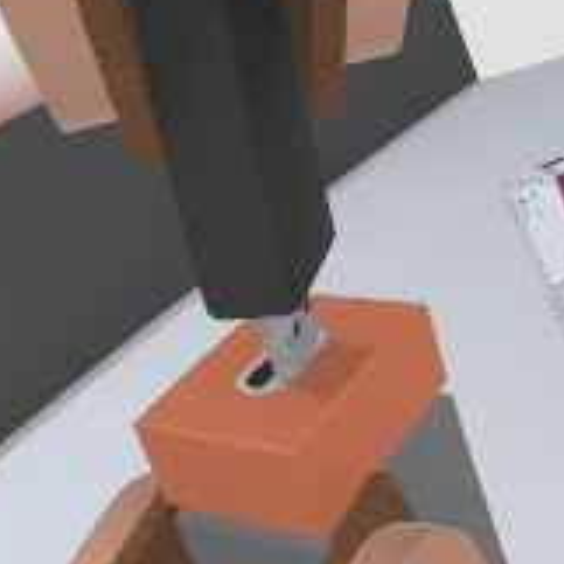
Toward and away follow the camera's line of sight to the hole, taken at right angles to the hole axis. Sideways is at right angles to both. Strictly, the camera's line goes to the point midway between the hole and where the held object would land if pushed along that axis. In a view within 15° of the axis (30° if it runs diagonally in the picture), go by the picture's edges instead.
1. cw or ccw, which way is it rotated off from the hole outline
ccw

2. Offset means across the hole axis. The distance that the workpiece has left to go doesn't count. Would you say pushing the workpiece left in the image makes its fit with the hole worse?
No

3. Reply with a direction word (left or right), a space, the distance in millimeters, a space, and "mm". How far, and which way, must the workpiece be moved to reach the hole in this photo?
left 2 mm

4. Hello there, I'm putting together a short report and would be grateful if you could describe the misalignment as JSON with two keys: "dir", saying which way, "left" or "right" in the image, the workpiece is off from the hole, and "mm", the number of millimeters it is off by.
{"dir": "right", "mm": 2}
